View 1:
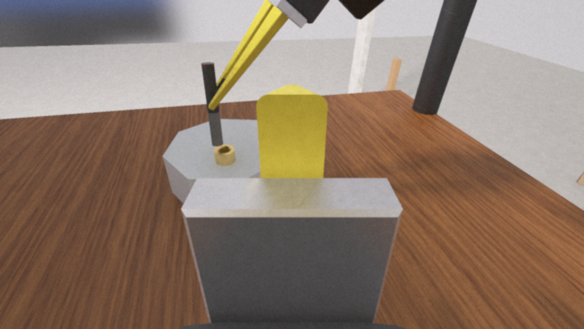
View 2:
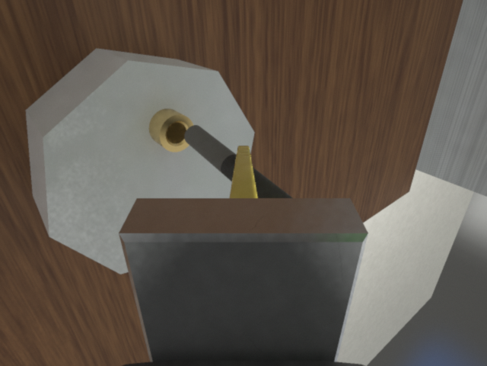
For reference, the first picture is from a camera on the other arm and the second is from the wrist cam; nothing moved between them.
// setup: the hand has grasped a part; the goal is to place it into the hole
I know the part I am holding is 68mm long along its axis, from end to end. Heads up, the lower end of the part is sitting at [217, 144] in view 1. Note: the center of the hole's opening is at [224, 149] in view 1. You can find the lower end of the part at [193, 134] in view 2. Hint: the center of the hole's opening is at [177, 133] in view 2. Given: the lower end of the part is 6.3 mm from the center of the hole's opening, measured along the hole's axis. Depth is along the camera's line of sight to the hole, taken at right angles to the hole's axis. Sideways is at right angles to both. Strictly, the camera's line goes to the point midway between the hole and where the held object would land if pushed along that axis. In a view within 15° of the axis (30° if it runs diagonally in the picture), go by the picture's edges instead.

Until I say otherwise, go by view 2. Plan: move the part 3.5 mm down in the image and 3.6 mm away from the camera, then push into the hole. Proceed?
No. That move goes the wrong way. Tilt the part's back end 6° up in the image and 5° towards the camera, pivoting on its tip. Move the part 3.5 mm down in the image and 3.6 mm towards the camera. Then push it straight in.
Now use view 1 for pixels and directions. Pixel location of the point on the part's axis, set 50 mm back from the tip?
[210, 86]
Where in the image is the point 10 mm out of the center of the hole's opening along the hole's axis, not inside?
[223, 139]
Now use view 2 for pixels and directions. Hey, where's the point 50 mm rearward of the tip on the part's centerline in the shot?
[262, 191]
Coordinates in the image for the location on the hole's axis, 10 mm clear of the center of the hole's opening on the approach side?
[188, 140]
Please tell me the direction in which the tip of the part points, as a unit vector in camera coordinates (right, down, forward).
[-0.60, -0.51, 0.61]
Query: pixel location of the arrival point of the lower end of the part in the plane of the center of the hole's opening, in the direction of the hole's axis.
[186, 130]
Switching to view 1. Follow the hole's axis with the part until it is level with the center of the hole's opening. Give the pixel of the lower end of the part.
[218, 150]
